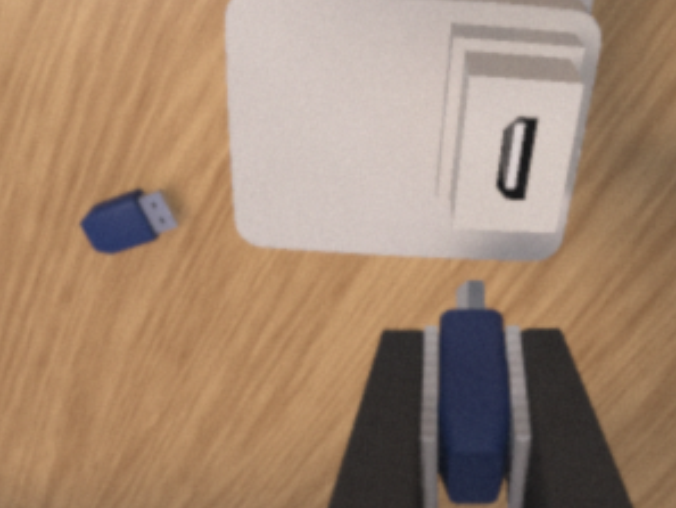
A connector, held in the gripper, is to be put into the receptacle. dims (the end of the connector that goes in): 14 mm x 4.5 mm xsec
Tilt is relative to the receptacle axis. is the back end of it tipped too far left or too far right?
left
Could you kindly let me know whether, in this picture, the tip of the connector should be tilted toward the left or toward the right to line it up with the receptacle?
The tip should be tilted toward the left.
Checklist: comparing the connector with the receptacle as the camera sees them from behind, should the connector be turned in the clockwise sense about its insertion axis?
Yes
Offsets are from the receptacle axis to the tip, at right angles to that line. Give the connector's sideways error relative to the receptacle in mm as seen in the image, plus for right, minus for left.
-11.2 mm
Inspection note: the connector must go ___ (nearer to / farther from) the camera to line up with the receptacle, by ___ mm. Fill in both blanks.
Nearer to, 26.8 mm
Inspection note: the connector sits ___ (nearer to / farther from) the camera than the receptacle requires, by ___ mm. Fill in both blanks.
Farther from, 26.8 mm
